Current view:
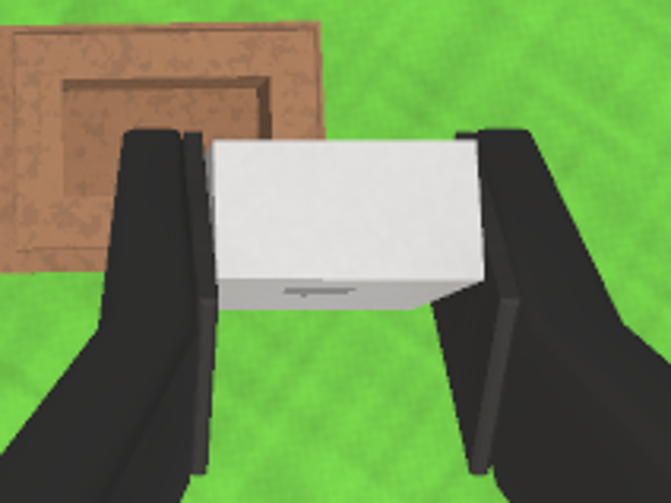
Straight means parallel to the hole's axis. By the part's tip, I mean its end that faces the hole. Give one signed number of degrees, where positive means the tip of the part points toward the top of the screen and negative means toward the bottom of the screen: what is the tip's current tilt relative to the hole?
-6

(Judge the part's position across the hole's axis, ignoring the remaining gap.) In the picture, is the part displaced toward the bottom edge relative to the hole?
Yes

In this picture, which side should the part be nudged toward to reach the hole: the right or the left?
It should be nudged toward the left.
